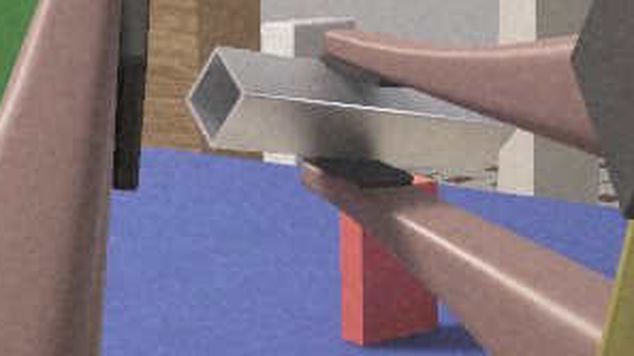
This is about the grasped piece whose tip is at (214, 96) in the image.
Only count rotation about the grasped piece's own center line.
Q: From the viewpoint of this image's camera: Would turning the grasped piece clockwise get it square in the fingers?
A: No
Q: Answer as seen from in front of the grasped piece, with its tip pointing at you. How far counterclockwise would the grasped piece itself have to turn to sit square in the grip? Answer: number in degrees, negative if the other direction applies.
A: +26
